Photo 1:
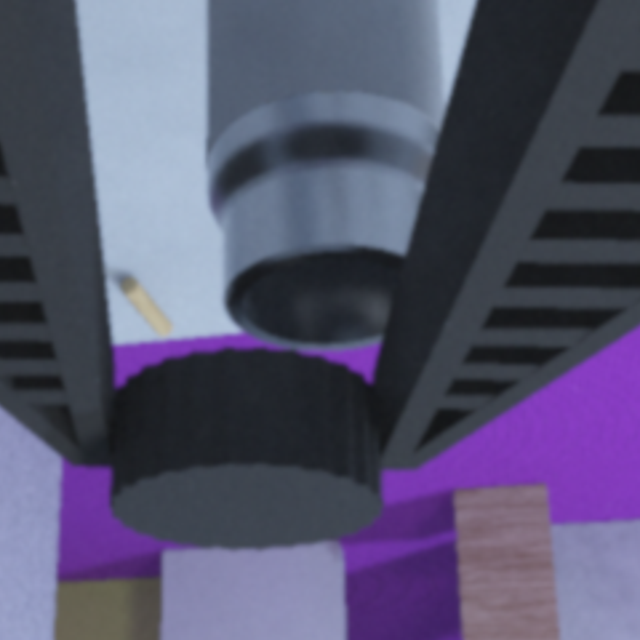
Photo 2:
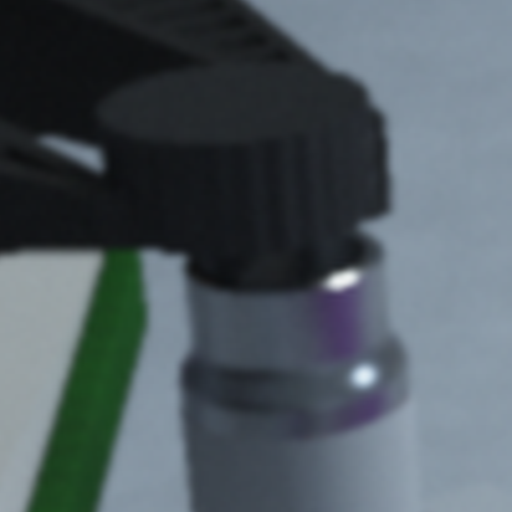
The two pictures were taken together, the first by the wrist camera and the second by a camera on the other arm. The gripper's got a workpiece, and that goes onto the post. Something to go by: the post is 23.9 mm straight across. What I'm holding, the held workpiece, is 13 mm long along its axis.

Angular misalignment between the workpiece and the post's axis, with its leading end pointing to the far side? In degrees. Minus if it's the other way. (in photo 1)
-1
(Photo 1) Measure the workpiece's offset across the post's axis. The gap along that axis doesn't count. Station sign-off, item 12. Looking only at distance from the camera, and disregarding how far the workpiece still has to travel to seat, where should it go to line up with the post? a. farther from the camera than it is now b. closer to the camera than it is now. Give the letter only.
b
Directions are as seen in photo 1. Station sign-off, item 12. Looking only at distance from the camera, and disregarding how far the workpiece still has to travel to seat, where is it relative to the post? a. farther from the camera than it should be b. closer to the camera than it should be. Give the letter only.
a
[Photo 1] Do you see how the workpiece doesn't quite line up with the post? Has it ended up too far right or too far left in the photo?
It's ended up too far left.
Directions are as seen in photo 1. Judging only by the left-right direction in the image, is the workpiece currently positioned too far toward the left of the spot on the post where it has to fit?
Yes
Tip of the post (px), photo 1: [329, 304]
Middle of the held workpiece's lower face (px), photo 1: [245, 404]
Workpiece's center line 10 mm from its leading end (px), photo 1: [245, 487]
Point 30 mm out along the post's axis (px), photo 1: [337, 563]
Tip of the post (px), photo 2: [283, 254]
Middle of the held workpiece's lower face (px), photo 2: [243, 210]
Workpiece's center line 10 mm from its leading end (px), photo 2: [235, 125]
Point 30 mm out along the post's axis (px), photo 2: [261, 6]
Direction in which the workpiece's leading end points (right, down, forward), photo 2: [0.03, 0.93, 0.37]
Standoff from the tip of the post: 9.4 mm
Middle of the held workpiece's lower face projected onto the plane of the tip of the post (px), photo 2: [250, 288]
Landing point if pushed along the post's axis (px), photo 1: [245, 330]
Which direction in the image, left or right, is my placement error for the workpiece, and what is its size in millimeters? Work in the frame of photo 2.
Left, 4.2 mm
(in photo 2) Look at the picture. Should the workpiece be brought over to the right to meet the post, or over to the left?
right
